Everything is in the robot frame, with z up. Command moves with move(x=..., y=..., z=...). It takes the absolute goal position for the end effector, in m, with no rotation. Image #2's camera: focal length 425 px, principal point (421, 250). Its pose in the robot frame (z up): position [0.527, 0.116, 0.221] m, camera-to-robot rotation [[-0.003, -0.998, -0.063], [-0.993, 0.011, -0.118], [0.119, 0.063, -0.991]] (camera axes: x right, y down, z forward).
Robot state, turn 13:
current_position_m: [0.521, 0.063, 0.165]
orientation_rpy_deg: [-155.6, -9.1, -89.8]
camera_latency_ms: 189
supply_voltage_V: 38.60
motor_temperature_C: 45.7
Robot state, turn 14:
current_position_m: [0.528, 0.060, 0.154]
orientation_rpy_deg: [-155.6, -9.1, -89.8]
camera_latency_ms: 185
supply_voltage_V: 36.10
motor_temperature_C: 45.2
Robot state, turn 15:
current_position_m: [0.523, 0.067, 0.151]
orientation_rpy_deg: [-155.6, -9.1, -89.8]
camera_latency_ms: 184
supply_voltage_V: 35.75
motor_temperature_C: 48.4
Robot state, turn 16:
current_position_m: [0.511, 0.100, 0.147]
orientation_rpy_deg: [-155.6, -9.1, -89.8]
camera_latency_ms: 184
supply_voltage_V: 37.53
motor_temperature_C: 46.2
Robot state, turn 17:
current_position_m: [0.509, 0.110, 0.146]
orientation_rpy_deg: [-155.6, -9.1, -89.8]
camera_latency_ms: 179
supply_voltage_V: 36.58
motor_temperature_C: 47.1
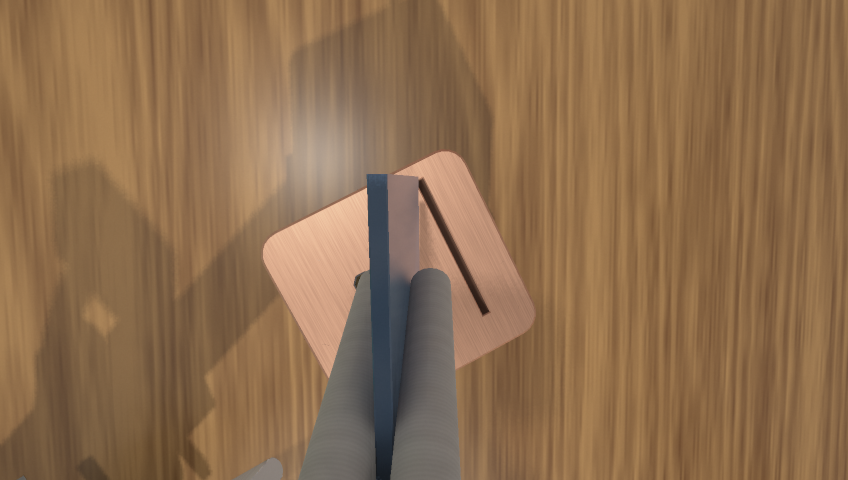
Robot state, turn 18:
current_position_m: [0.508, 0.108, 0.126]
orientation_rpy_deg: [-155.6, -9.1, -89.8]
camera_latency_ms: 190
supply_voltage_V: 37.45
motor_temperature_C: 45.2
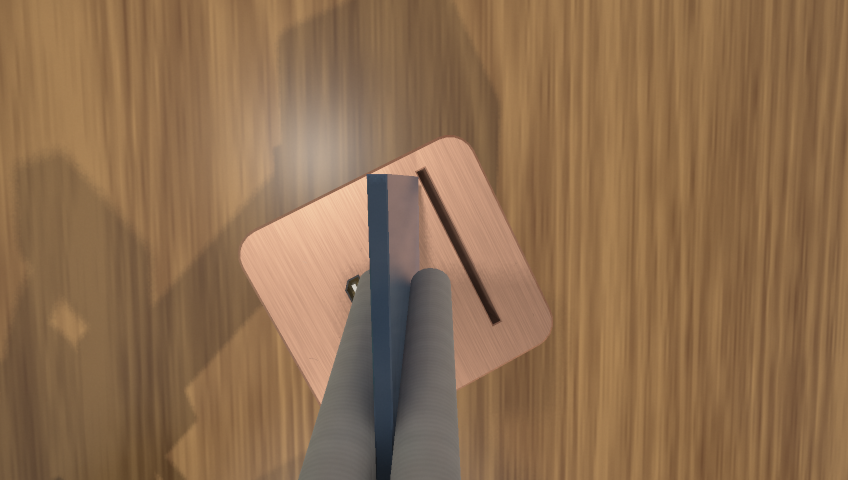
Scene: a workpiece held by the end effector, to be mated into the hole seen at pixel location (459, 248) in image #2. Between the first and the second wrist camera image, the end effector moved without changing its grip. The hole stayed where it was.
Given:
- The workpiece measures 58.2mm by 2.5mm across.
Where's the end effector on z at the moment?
0.126
